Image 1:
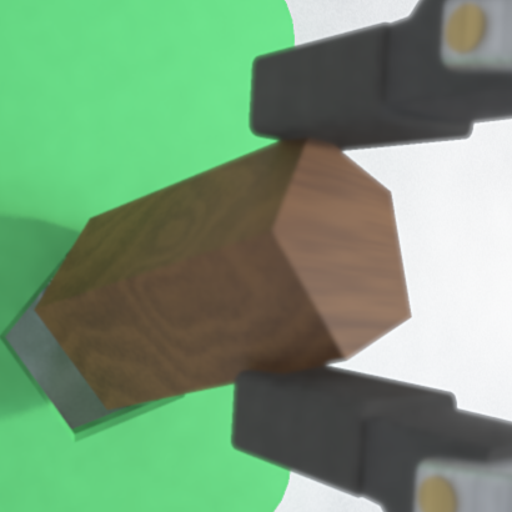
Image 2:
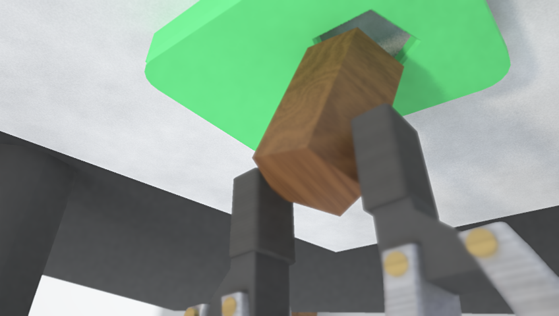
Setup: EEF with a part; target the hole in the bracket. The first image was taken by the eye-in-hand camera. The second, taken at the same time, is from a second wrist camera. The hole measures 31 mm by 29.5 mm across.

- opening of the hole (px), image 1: [110, 337]
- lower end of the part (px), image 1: [123, 312]
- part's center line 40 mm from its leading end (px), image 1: [319, 254]
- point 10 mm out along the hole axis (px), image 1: [138, 336]
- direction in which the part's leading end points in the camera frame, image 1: [-0.83, 0.23, 0.52]
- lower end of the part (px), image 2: [353, 68]
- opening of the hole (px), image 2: [363, 52]
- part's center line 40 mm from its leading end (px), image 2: [313, 167]
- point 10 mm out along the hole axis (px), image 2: [364, 76]
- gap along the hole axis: 4.9 mm
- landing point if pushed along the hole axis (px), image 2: [353, 57]
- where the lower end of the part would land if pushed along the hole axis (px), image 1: [110, 313]
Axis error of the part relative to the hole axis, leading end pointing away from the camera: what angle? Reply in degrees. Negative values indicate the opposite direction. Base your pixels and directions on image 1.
-14.6
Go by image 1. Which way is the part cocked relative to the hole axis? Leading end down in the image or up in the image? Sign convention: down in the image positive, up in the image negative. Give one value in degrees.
8.8
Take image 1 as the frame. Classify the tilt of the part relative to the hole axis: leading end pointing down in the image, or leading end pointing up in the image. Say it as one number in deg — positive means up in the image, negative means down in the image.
-8.8
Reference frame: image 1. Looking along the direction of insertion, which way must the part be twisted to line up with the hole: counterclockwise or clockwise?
clockwise
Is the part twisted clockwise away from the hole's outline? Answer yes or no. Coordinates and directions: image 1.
No
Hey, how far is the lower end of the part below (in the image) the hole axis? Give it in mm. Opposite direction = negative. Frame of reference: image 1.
-4.0
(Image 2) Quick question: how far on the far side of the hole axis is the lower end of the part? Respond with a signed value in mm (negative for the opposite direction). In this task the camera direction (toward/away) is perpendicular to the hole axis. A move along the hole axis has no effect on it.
2.0
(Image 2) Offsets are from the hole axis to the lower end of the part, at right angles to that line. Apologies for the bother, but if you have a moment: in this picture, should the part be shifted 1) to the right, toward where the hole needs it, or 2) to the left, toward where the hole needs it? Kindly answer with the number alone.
1
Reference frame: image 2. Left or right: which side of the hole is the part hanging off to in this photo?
left
